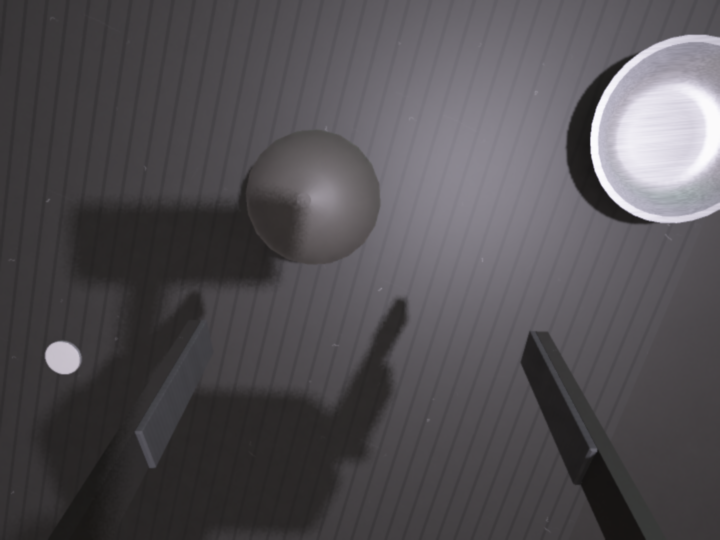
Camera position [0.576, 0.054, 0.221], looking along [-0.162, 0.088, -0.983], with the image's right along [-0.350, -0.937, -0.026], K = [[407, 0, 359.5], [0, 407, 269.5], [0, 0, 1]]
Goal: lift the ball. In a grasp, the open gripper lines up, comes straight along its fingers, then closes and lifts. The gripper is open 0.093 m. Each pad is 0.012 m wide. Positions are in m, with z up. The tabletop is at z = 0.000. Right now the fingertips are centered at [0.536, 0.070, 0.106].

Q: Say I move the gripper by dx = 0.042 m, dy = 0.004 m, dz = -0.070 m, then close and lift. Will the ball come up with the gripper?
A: Yes

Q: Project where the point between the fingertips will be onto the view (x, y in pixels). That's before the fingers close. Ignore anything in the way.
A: [327, 204]
